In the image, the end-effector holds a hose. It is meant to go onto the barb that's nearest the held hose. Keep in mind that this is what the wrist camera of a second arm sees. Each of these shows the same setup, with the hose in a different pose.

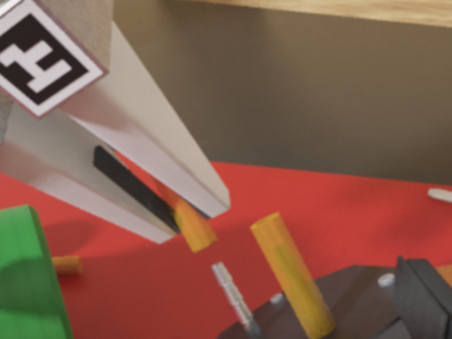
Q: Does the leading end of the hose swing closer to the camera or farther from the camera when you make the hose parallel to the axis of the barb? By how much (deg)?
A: 0°
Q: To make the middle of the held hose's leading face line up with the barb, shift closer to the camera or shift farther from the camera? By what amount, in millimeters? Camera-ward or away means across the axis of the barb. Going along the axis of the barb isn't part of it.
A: 0.0 mm
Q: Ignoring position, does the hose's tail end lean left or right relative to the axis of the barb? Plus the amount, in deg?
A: 0°

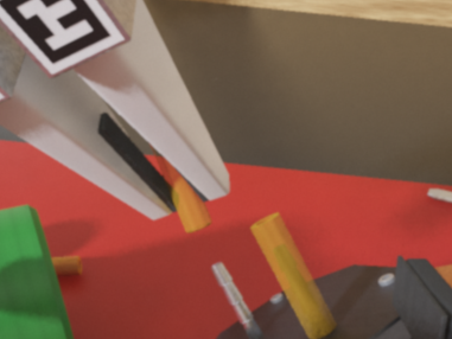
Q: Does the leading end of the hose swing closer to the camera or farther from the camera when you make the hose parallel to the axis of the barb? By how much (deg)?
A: 3° closer
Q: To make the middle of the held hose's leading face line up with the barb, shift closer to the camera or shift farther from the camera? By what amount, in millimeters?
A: 0.3 mm closer
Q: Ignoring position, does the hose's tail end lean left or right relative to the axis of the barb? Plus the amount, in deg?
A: 7° right

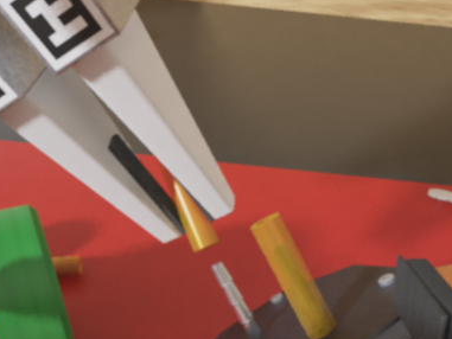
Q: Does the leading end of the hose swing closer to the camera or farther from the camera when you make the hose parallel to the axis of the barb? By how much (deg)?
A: 12° farther
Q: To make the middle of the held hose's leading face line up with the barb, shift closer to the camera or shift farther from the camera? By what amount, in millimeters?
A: 3.6 mm closer
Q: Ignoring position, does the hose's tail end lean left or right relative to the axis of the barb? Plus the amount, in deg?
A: 7° right
